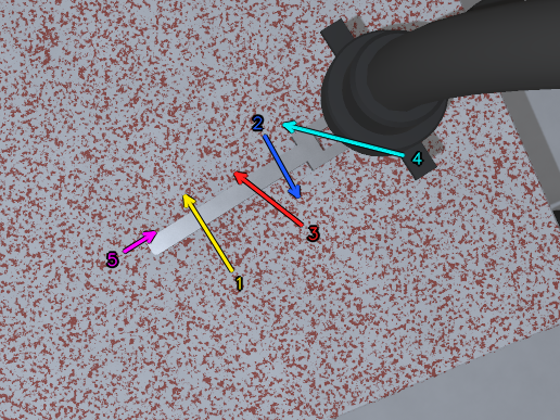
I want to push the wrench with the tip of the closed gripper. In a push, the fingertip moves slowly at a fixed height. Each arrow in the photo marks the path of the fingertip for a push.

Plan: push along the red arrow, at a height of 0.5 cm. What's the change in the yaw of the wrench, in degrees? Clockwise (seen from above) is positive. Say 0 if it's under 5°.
0
